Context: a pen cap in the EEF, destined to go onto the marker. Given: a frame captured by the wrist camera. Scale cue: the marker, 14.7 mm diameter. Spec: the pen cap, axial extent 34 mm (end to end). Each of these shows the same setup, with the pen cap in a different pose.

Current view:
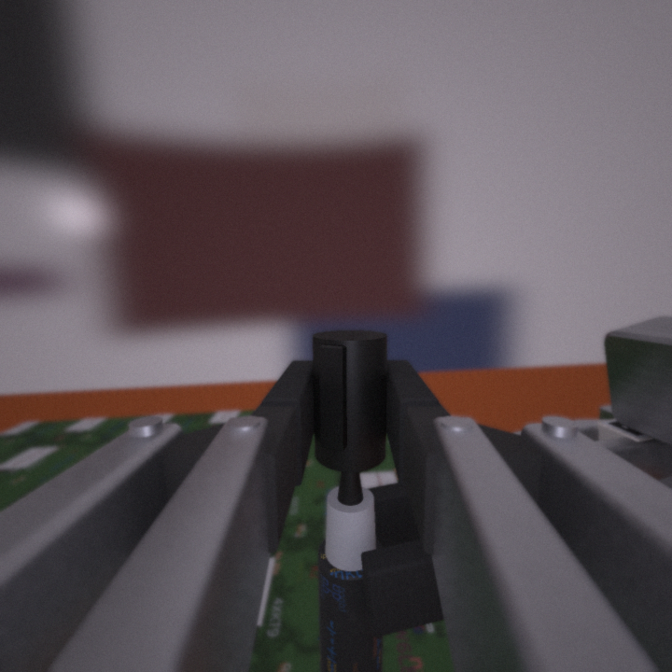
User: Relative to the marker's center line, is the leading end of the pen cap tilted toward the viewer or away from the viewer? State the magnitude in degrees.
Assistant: 0°

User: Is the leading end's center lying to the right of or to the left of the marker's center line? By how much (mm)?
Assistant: 0 mm

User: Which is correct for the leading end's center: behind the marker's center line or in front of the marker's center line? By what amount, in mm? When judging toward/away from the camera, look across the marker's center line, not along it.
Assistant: 0 mm

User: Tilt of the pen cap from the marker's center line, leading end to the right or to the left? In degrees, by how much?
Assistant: 0°
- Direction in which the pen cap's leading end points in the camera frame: [0.01, 0.99, 0.15]

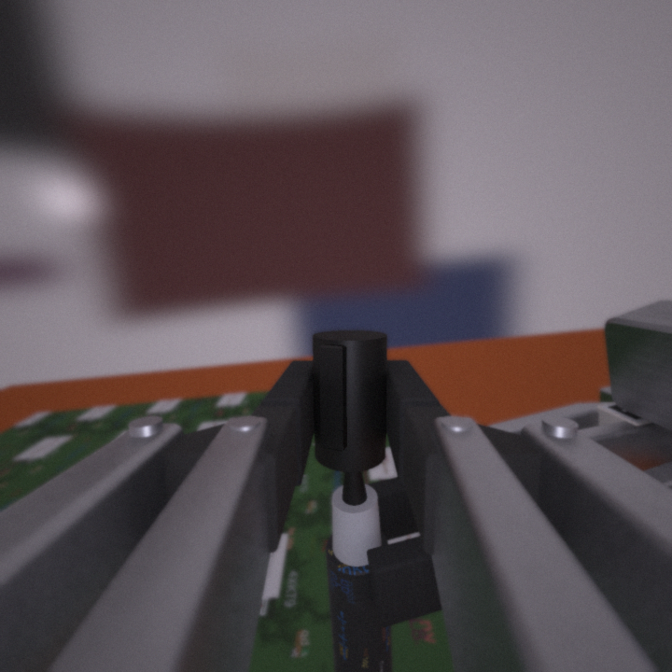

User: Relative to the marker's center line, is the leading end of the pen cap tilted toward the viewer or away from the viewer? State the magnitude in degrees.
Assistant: 4° toward

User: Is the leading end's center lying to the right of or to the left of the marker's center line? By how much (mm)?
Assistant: 1 mm left

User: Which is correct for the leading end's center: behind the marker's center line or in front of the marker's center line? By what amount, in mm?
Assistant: 2 mm in front

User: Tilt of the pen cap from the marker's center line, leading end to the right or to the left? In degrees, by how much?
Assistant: 3° left
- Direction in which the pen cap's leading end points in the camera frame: [0.01, 0.99, 0.15]

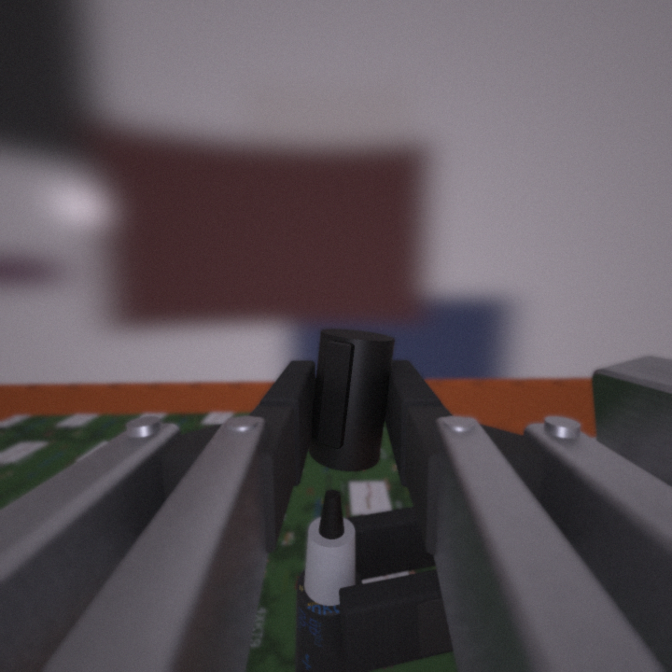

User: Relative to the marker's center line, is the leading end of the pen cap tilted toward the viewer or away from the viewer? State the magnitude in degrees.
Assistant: 0°

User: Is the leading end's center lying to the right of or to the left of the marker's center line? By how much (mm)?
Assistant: 3 mm right

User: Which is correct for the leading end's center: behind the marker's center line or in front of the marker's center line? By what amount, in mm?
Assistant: 1 mm behind

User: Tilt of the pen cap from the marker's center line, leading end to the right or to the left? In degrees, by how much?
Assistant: 4° left
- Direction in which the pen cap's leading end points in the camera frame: [-0.11, 0.99, 0.13]

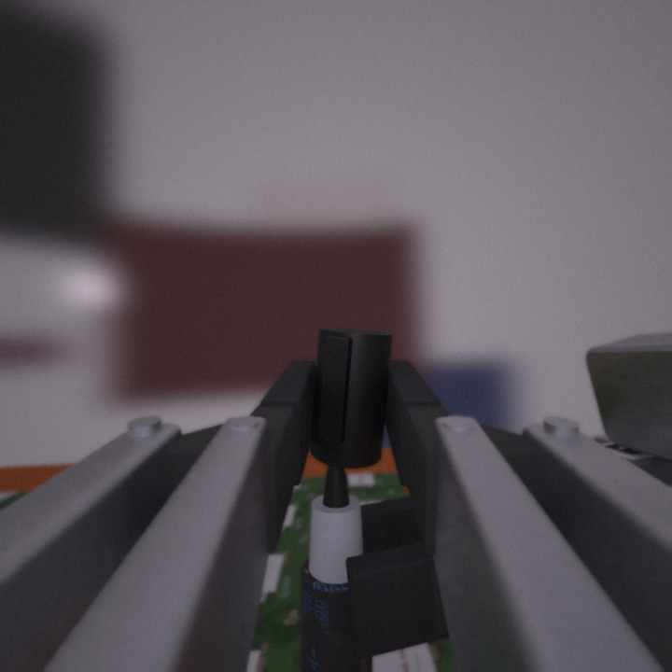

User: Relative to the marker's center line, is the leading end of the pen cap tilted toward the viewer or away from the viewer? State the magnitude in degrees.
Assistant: 7° away

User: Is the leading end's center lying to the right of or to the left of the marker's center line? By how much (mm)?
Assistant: 3 mm right

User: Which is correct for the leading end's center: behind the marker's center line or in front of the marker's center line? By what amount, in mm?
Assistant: 0 mm

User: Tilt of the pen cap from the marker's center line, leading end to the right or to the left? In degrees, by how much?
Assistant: 5° left
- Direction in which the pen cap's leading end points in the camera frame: [-0.08, 0.99, 0.07]

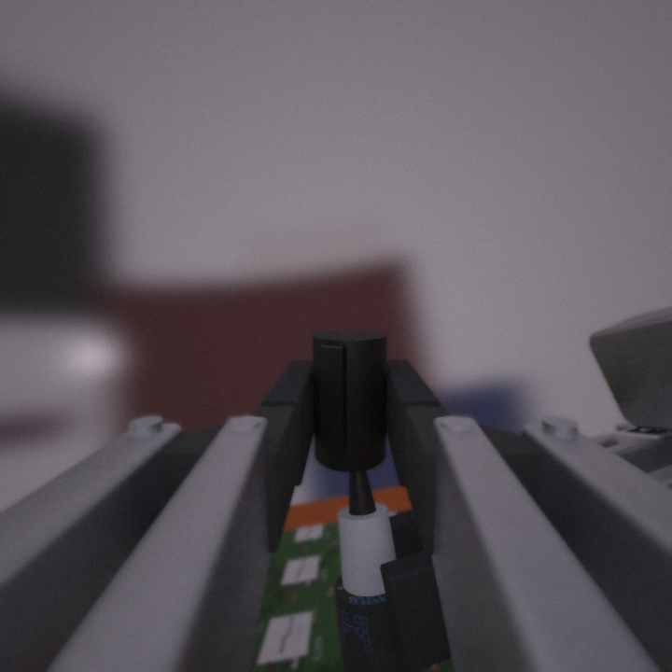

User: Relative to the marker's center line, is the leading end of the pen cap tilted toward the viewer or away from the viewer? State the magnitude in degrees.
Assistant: 18° away

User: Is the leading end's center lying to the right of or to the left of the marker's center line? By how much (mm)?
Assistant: 2 mm left

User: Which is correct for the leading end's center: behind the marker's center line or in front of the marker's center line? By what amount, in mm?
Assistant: 2 mm behind

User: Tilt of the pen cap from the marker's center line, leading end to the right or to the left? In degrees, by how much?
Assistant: 6° left
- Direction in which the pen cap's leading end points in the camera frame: [0.01, 0.99, 0.15]

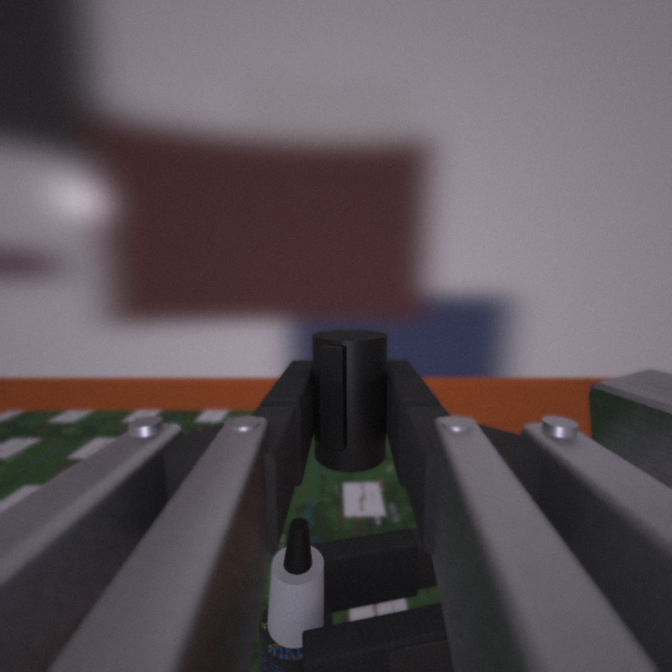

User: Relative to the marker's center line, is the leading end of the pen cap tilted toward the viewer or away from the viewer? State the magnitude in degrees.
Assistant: 0°

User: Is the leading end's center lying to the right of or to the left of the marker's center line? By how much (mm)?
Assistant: 13 mm right

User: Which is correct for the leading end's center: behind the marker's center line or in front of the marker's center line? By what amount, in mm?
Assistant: 11 mm behind

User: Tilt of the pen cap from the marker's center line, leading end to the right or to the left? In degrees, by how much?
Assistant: 3° right
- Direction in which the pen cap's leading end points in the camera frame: [0.01, 0.99, 0.15]

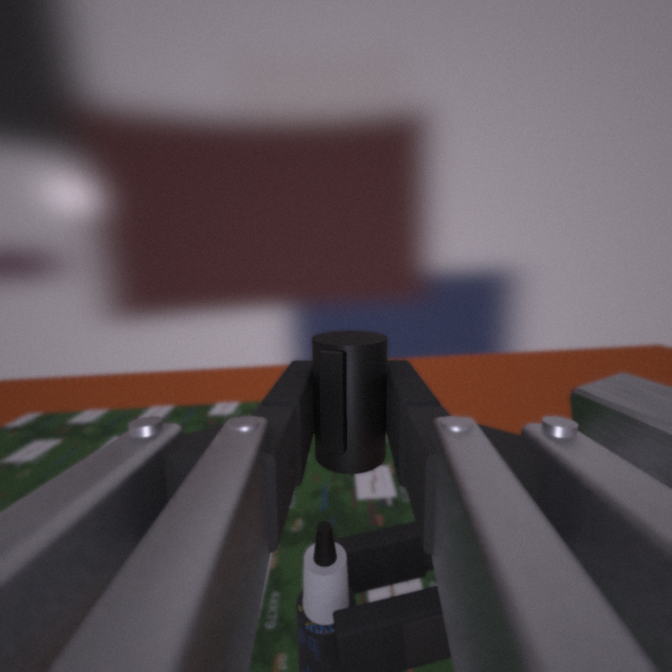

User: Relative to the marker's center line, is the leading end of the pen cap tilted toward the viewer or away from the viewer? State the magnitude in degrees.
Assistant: 0°

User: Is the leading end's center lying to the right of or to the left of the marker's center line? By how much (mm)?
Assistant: 8 mm right

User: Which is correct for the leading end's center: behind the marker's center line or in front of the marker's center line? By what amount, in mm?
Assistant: 4 mm in front

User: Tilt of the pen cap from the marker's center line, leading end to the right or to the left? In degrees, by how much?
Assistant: 0°
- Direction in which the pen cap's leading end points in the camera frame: [0.01, 0.98, 0.20]

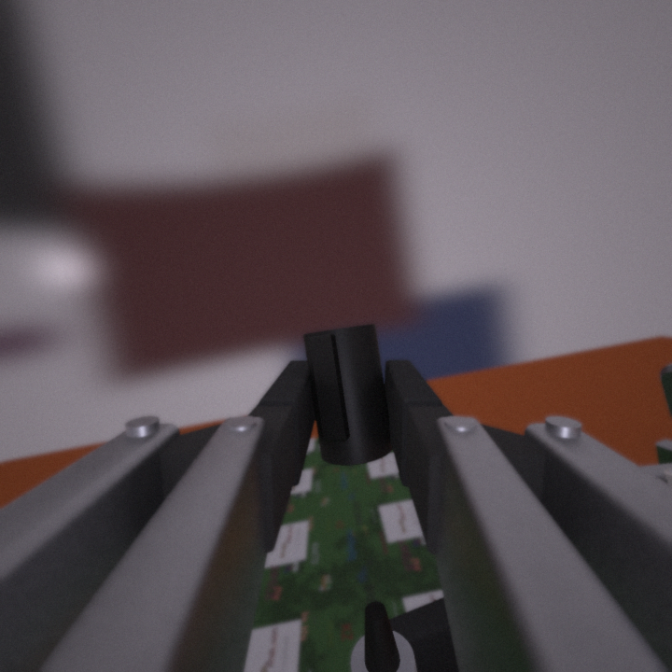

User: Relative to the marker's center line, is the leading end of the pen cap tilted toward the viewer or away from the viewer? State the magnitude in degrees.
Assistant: 6° toward

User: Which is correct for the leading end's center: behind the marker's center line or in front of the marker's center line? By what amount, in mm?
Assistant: 26 mm behind

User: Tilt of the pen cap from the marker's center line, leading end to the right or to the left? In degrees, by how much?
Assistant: 0°
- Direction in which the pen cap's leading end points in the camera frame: [0.15, 0.99, 0.00]
